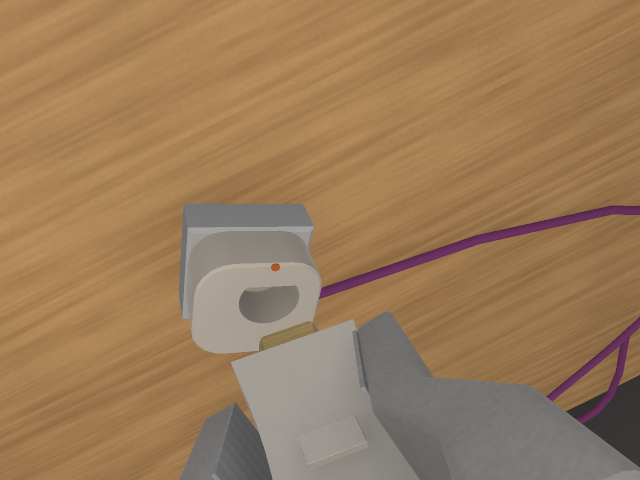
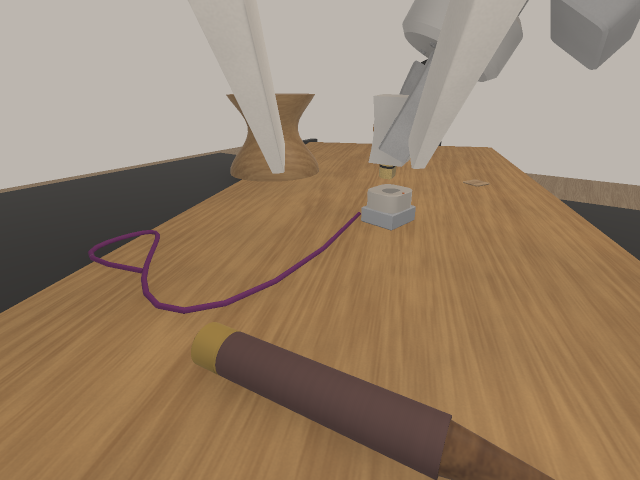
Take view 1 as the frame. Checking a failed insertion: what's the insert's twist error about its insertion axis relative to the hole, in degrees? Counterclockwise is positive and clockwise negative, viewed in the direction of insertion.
19°
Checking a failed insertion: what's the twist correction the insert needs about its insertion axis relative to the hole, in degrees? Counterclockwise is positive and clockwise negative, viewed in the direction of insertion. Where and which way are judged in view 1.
-19°
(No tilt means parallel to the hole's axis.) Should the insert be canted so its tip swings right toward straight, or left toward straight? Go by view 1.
Right
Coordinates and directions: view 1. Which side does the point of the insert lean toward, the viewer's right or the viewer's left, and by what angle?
The viewer's left, 2°
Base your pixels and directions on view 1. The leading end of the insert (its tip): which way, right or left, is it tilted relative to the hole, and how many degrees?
Left, 2°
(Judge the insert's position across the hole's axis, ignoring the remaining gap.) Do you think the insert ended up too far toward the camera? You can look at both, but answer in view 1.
No
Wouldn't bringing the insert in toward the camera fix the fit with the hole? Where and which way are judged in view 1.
Yes
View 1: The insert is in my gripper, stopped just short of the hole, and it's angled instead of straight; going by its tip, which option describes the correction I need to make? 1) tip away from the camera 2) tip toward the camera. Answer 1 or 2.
2
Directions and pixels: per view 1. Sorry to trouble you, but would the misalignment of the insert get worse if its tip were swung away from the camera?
Yes
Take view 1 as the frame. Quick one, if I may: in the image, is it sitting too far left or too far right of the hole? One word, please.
right
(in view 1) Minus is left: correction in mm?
-1 mm
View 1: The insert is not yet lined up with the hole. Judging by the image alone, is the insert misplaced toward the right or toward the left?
Toward the right
